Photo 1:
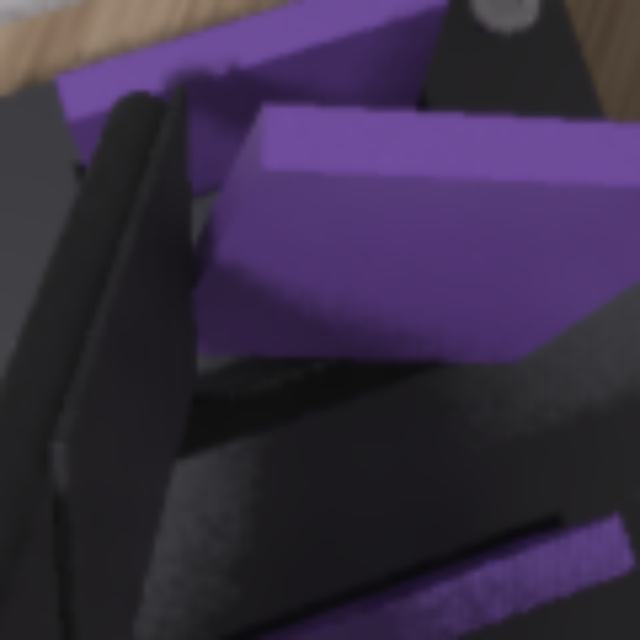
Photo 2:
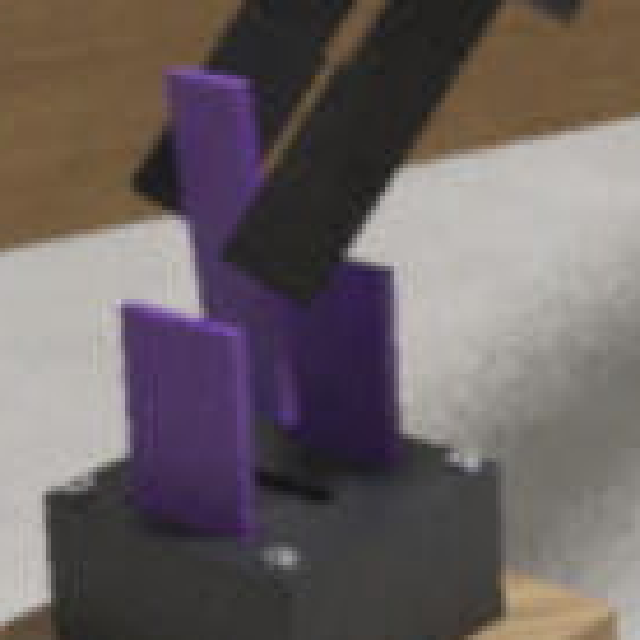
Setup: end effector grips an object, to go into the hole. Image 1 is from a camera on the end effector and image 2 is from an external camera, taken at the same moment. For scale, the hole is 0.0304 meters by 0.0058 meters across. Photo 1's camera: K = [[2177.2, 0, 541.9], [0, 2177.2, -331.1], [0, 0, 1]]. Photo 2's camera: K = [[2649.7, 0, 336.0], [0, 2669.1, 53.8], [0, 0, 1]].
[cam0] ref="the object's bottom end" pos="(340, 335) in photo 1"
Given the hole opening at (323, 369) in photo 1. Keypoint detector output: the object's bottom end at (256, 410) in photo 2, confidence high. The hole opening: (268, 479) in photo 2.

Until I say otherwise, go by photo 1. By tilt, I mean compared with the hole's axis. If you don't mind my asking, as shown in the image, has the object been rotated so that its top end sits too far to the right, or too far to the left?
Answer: Its top end sits 7° too far to the right.

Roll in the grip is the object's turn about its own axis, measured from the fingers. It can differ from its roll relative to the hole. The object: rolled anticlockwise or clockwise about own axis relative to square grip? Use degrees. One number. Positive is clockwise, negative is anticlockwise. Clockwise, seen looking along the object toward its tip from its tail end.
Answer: 0

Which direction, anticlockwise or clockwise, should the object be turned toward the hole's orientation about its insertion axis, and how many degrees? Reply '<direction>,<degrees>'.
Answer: anticlockwise,19

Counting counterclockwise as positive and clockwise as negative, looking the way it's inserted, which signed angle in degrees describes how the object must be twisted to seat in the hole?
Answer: 19°

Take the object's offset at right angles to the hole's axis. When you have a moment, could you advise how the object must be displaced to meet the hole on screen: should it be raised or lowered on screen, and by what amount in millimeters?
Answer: Lowered, 1 mm

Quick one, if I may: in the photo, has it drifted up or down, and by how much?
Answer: Up, 1 mm

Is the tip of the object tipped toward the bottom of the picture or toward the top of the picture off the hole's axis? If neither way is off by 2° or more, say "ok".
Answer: Down
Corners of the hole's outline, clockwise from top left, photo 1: (137, 396), (482, 277), (503, 344), (156, 466)
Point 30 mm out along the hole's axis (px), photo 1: (334, 327)
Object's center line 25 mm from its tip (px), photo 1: (397, 277)
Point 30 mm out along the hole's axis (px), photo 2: (260, 326)
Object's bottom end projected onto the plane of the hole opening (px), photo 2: (260, 479)
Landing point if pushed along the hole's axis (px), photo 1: (334, 353)
